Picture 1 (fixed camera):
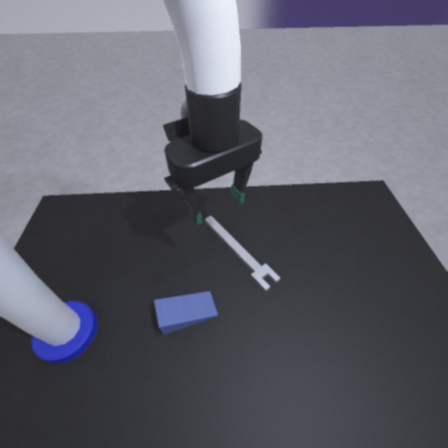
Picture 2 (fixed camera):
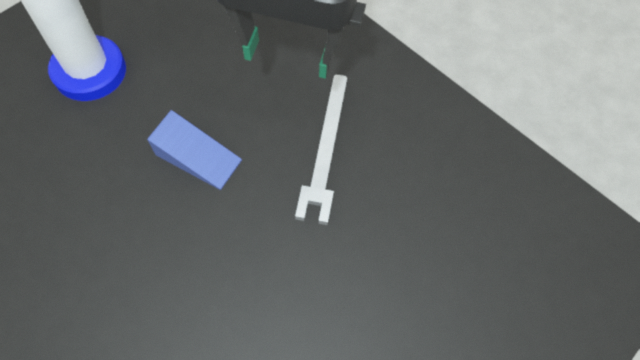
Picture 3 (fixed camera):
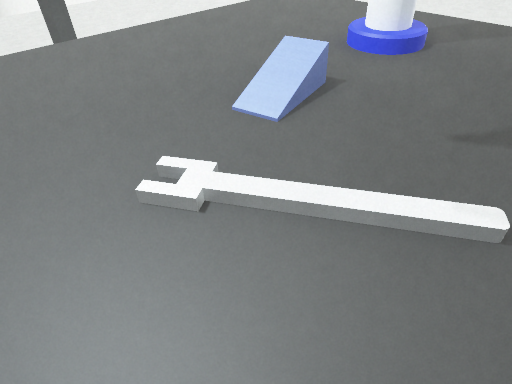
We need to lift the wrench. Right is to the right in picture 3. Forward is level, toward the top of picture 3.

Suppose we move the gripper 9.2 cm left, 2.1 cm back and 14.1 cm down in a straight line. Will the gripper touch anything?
No
